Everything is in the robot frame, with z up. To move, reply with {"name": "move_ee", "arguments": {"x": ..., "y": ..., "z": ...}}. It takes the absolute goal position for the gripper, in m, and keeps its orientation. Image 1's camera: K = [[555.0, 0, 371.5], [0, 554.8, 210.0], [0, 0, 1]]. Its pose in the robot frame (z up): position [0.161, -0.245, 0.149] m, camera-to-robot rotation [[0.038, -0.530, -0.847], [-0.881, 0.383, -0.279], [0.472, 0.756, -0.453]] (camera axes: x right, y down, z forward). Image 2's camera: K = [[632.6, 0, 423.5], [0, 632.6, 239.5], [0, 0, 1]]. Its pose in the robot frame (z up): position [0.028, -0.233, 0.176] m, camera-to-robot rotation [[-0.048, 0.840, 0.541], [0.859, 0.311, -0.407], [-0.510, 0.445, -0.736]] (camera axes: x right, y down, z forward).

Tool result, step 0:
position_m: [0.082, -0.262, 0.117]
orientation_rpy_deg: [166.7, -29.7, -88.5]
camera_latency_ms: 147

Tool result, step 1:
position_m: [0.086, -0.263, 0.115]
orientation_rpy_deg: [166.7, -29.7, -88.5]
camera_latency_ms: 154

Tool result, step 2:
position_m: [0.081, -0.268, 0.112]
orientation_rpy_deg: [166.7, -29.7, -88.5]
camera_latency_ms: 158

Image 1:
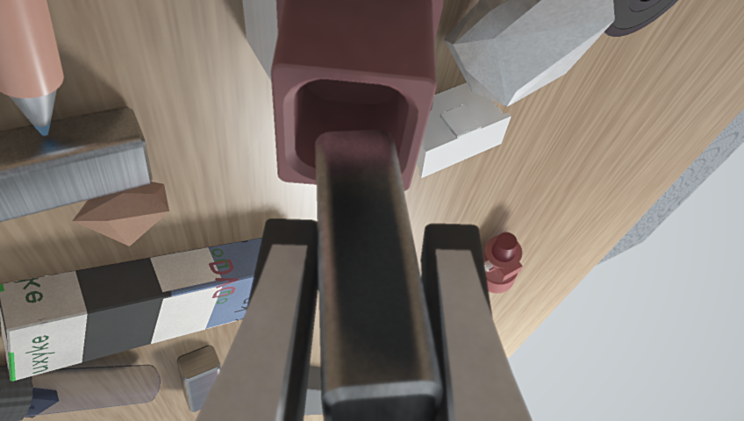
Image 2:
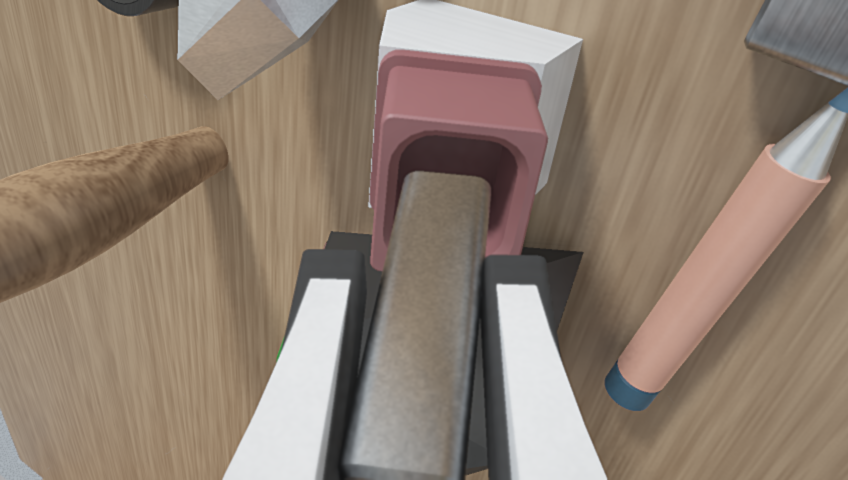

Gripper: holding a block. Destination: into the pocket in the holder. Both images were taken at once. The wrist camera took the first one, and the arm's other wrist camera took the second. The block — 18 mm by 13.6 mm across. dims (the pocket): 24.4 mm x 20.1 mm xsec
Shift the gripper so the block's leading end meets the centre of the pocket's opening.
{"name": "move_ee", "arguments": {"x": 0.083, "y": -0.269, "z": 0.107}}
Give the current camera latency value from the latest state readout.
158 ms
